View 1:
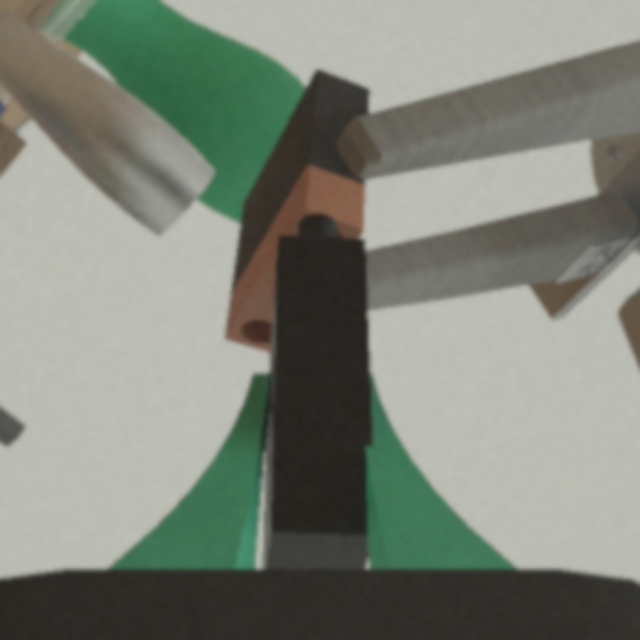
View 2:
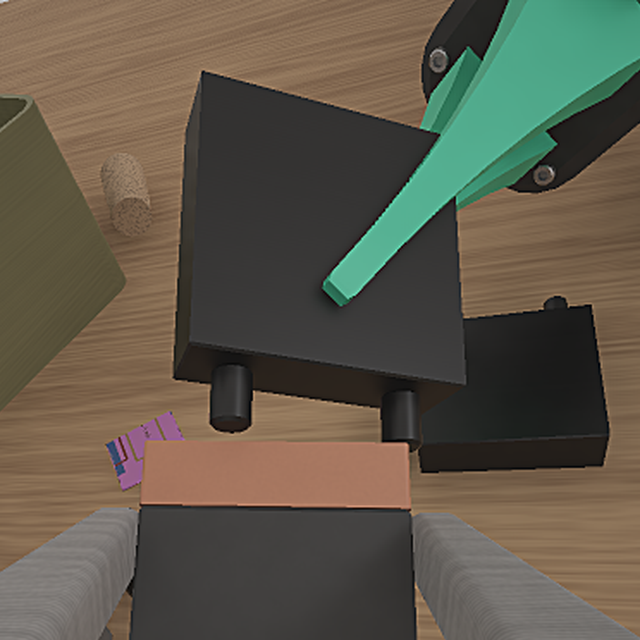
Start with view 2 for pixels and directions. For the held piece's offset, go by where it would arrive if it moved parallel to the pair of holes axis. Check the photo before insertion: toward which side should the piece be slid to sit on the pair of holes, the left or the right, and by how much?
The left, 7.1 mm
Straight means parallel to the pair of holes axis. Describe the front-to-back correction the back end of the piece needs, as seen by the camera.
Leaning away from the camera
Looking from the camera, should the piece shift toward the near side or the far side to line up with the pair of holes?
Far side
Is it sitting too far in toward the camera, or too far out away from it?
Too far in toward the camera
